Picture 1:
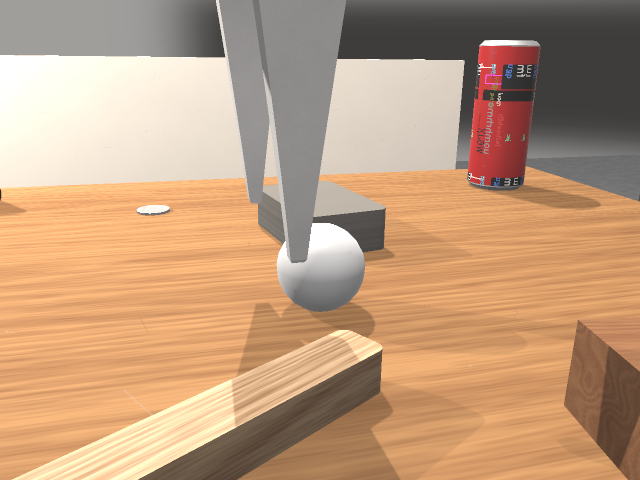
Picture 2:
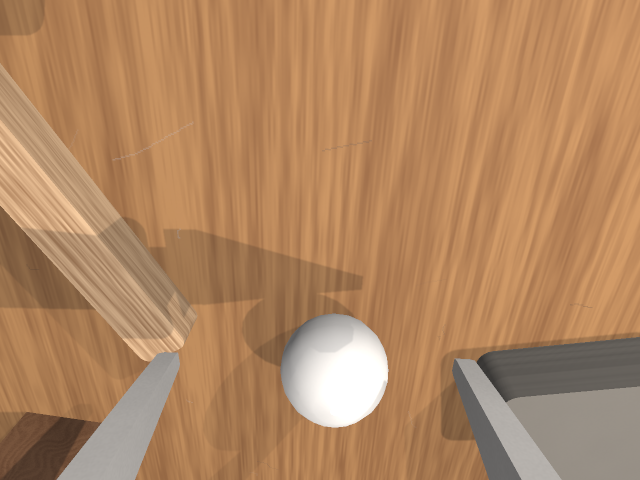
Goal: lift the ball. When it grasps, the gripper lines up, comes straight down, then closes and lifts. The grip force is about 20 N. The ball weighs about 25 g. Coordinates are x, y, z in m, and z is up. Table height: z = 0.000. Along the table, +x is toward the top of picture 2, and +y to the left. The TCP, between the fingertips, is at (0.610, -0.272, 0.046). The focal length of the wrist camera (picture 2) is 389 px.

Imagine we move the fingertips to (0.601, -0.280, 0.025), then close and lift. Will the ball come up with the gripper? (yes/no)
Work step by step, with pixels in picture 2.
Open fingertips: (220, 339) and (452, 344)
Their height above the table: 0.025 m
Way in: clear.
The fingers overlap it by 0.013 m from their tips.
They meet a corner or a slope.
That's too steep for friction to hold.
Answer: no

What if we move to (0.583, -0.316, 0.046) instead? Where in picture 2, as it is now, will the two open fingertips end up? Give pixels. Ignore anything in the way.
(314, 418) and (566, 424)

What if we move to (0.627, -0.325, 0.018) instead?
(341, 271) and (581, 276)

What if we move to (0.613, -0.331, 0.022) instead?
(357, 307) and (593, 312)

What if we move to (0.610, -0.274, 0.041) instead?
(189, 347) and (452, 353)
